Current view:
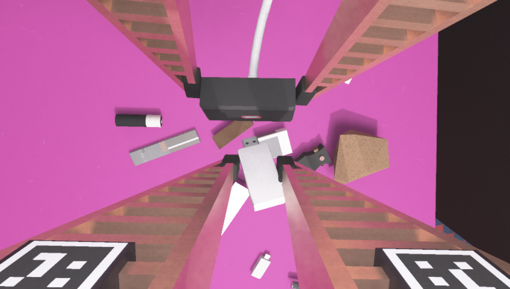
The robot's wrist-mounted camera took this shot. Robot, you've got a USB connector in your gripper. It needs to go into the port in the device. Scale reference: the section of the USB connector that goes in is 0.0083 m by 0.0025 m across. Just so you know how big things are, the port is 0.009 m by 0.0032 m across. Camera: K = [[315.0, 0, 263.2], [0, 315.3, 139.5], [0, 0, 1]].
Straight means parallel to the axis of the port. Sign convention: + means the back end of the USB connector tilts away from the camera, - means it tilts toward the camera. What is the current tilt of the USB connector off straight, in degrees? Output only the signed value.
-22

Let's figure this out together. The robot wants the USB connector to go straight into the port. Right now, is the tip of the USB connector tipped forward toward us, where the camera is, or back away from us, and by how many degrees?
Back away from us, 22 degrees.

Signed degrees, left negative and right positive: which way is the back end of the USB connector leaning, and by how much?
+16°
